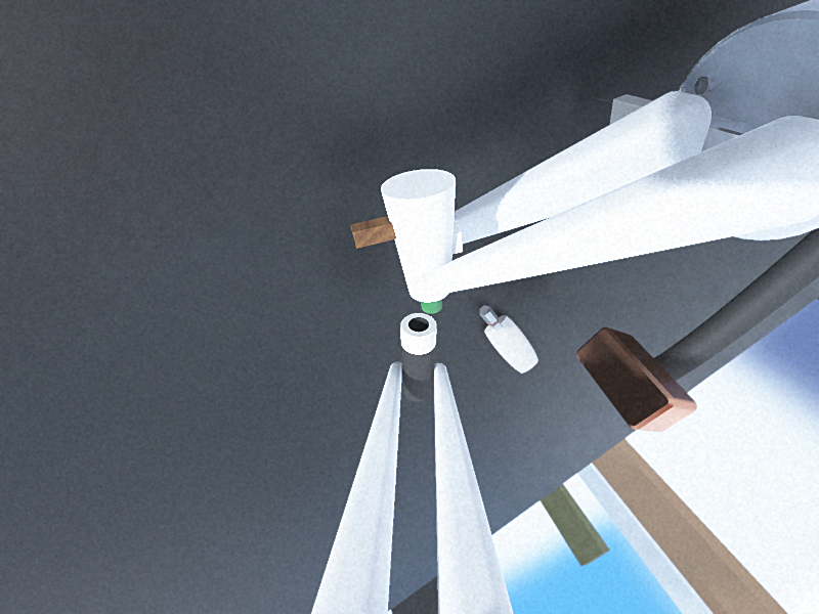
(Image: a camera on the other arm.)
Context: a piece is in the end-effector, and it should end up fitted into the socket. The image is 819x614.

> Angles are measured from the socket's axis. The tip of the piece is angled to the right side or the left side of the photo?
It is angled to the right side.
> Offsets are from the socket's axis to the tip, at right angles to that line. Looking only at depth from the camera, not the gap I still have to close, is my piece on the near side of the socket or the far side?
It's on the near side.
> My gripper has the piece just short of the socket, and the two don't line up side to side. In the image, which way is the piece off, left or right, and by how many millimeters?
Right, 4 mm
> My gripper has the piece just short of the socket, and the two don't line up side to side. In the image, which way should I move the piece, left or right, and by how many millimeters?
Left, 4 mm
